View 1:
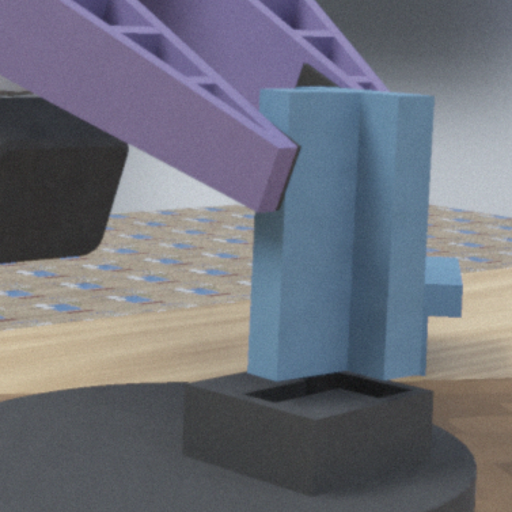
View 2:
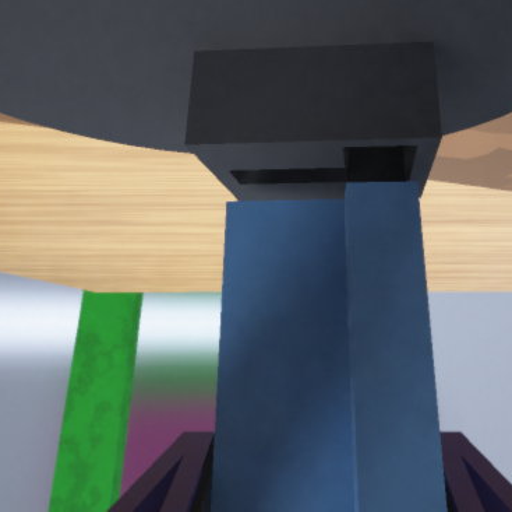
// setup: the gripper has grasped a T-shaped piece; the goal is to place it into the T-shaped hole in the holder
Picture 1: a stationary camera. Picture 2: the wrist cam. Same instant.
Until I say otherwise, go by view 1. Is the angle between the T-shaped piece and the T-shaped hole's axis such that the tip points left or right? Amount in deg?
1° left

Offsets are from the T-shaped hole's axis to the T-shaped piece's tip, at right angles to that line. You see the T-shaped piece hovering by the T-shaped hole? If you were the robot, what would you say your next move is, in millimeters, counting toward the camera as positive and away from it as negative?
-2 mm

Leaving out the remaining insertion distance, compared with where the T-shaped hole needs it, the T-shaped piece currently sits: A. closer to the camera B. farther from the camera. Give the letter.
A

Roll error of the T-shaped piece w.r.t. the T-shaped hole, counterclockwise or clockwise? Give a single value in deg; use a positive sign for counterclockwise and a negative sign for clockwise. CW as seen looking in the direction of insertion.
-5

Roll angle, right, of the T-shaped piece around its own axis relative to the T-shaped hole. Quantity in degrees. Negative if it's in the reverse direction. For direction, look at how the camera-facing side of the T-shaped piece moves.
-5

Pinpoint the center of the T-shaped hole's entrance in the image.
(309, 387)

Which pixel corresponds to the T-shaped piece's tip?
(316, 368)

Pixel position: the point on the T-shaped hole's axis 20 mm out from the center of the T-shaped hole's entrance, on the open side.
(313, 281)

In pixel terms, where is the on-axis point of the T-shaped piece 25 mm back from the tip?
(322, 234)

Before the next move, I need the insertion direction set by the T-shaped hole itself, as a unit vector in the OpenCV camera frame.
[-0.04, 1.00, 0.09]

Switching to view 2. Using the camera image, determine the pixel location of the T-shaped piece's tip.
(317, 205)

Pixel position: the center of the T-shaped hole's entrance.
(321, 175)

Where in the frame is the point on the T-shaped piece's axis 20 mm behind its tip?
(319, 347)

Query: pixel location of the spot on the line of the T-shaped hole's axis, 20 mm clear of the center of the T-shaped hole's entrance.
(322, 315)

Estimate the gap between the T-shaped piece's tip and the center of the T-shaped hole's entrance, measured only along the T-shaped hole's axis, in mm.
4

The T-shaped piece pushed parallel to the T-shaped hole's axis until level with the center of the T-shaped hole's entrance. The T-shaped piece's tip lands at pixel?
(317, 179)

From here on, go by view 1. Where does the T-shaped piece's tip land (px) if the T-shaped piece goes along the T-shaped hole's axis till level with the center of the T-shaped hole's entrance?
(315, 390)
